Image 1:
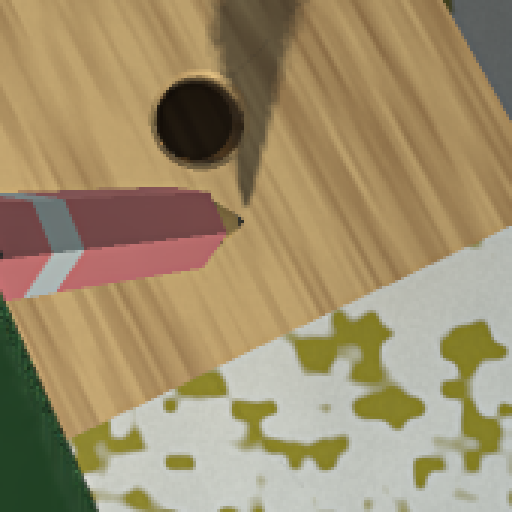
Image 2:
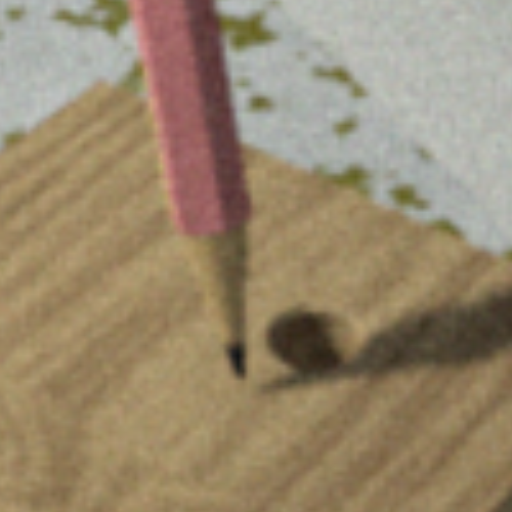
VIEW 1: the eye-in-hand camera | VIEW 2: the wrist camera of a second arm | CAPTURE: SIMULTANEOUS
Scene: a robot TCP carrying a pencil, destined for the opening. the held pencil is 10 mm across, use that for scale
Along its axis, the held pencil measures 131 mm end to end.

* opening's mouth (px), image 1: (199, 120)
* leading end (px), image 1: (239, 221)
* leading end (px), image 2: (240, 377)
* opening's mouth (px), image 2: (315, 336)
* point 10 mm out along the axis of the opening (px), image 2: (315, 275)
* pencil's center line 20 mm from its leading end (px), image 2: (212, 223)
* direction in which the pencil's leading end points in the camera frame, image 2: [0.15, 0.90, 0.42]
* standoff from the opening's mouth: 2.1 mm
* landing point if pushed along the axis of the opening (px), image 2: (240, 390)
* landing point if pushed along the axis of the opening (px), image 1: (238, 220)
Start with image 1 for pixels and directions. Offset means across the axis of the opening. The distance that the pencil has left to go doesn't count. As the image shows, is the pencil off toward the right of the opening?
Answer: Yes
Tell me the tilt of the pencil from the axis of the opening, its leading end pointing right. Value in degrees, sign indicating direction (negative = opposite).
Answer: +20
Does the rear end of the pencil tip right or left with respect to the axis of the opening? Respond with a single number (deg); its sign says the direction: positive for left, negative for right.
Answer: +20
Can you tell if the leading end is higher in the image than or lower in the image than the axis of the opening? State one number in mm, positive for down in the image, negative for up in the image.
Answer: +12.6
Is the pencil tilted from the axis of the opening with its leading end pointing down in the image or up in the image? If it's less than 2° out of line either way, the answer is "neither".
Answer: neither
